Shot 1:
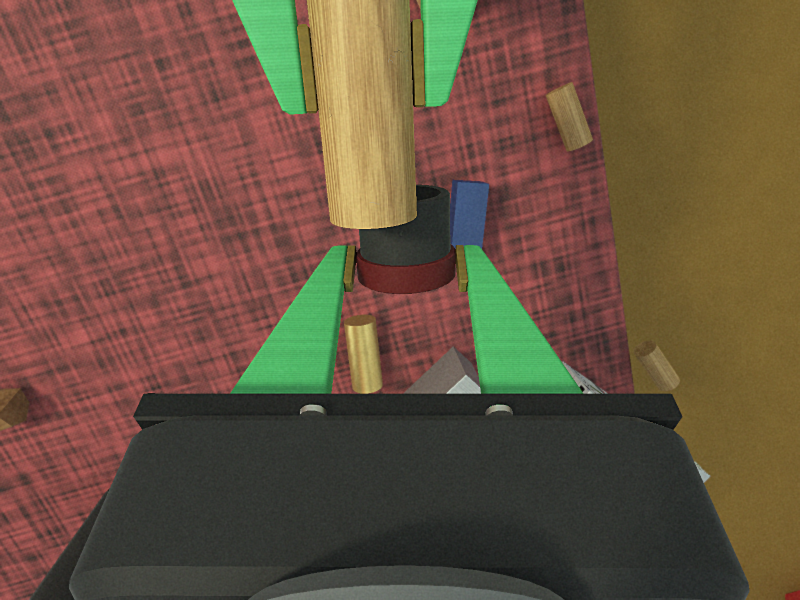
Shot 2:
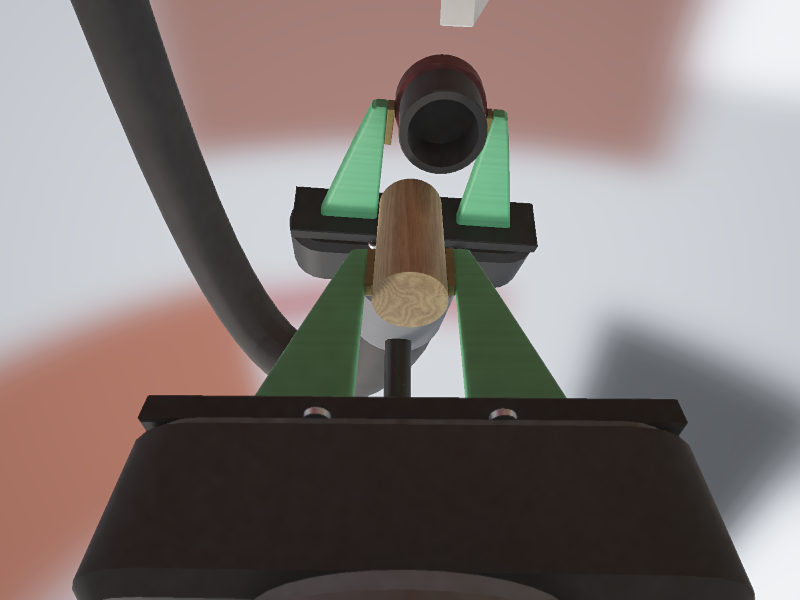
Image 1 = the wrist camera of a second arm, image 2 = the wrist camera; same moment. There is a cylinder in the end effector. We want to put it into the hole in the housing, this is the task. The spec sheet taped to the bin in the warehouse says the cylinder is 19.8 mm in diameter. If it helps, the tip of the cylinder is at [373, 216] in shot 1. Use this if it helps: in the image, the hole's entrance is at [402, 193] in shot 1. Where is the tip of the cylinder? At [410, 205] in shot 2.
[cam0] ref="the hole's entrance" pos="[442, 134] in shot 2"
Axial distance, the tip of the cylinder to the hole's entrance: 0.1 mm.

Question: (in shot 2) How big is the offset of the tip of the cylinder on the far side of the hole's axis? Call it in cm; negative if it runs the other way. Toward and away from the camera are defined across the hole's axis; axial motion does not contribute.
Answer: +2.33
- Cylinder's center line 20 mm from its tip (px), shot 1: [367, 124]
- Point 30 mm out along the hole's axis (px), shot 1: [397, 73]
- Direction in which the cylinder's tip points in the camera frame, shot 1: [0.05, 0.91, 0.40]
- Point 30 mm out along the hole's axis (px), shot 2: [448, 190]
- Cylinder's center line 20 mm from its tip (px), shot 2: [410, 244]
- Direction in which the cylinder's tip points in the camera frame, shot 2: [0.02, -0.69, 0.72]
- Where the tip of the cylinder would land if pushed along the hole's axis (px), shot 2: [410, 205]
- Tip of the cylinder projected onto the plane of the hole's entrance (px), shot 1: [373, 217]
